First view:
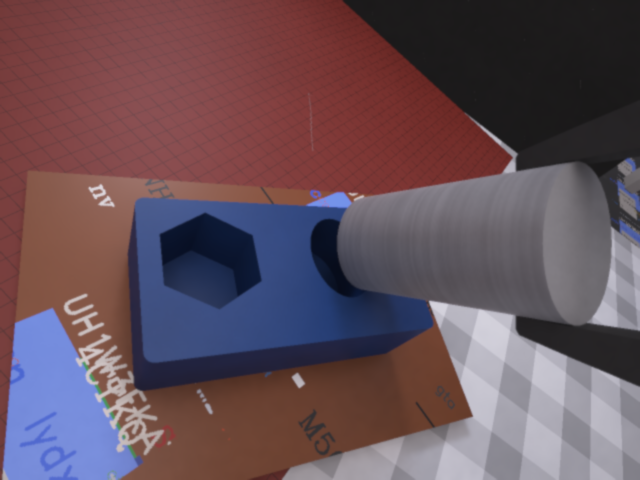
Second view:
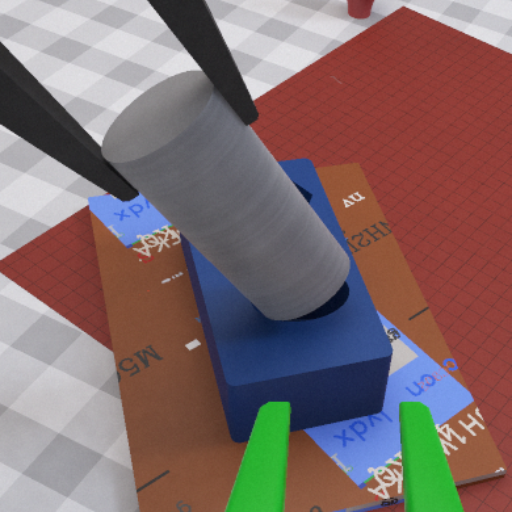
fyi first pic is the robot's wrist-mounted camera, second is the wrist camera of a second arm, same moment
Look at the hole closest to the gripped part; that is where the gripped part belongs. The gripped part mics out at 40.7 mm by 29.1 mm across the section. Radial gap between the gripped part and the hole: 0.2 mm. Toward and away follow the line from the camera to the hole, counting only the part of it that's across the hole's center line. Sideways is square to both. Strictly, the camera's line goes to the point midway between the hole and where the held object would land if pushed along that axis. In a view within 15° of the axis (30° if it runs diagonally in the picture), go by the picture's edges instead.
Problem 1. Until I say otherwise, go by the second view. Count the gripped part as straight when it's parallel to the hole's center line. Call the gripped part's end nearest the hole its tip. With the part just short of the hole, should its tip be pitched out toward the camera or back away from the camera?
Out toward the camera
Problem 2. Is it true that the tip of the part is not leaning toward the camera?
Yes
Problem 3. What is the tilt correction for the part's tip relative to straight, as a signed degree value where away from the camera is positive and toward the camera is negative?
-8.9°
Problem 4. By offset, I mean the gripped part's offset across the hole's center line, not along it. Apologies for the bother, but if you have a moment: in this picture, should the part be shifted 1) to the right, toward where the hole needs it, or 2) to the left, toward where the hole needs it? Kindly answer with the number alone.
2
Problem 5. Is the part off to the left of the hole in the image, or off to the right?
It's off to the right.
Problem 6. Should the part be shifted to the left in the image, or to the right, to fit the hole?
It should be shifted to the left.
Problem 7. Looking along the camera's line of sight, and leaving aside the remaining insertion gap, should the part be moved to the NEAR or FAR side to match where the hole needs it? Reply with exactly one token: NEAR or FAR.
FAR
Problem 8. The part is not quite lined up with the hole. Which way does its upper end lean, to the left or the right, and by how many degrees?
To the left, 29.1°
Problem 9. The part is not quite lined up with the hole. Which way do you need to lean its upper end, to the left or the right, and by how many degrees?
To the right, 29.1°
